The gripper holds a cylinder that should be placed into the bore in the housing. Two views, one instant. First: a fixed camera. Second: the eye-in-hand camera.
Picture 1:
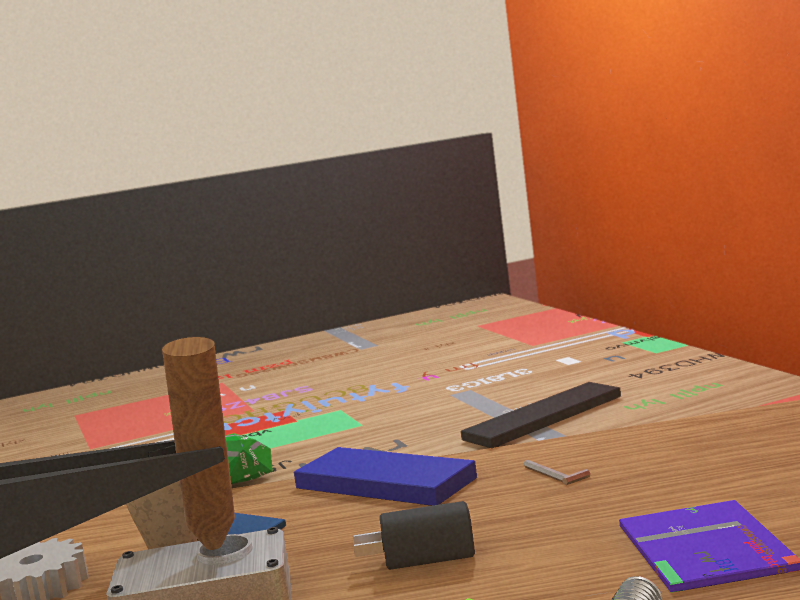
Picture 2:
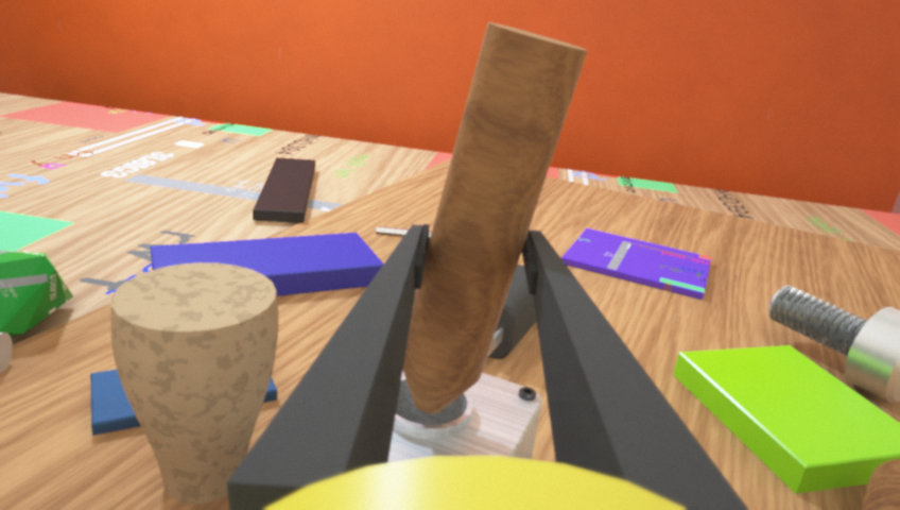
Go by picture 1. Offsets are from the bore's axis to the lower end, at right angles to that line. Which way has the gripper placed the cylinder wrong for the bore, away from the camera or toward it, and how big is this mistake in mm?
Toward the camera, 1.7 mm.
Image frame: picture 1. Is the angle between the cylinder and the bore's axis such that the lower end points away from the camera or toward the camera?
Away
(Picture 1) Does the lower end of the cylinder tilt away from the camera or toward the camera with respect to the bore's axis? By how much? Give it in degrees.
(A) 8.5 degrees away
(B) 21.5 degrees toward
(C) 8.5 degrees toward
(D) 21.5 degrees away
A
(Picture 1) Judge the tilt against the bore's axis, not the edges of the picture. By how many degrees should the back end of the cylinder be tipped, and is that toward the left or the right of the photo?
2.4°, toward the left.
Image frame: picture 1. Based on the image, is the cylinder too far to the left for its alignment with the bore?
Yes
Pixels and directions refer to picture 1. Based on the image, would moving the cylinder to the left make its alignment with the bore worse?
Yes
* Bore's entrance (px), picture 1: [223, 545]
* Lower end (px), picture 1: [213, 545]
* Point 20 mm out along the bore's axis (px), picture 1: [217, 509]
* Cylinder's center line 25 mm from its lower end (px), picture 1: [208, 502]
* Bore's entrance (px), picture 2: [427, 399]
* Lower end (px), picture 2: [427, 404]
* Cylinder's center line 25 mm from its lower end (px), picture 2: [448, 333]
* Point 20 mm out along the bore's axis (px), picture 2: [433, 343]
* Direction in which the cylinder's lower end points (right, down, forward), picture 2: [-0.25, 0.90, 0.36]
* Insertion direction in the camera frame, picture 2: [-0.10, 0.93, 0.37]
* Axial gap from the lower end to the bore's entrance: 2.0 mm
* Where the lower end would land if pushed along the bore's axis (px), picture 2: [427, 409]
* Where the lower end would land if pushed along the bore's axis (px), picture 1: [214, 548]
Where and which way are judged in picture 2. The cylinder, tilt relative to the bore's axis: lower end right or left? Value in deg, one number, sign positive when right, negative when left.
-8.8
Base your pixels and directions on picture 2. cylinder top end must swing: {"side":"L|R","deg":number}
{"side":"L","deg":8.8}
